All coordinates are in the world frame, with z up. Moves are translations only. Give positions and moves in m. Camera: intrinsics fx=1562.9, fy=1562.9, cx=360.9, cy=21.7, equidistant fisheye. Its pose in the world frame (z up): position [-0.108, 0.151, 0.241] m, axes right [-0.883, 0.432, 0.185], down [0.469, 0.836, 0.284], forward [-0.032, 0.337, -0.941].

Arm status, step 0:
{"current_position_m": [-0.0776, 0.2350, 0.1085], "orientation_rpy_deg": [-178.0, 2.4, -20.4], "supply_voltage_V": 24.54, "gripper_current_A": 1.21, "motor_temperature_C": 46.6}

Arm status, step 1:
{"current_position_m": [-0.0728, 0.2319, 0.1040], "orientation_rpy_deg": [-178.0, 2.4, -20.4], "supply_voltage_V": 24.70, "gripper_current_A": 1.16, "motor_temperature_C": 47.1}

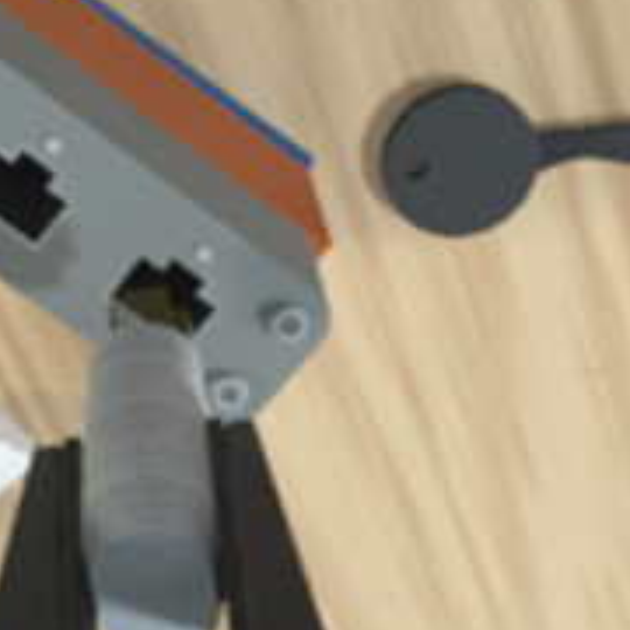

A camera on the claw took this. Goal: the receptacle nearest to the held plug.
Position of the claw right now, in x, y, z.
[-0.0728, 0.2319, 0.1040]

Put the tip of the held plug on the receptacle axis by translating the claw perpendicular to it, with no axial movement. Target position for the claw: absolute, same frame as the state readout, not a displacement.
[-0.0745, 0.2336, 0.1042]
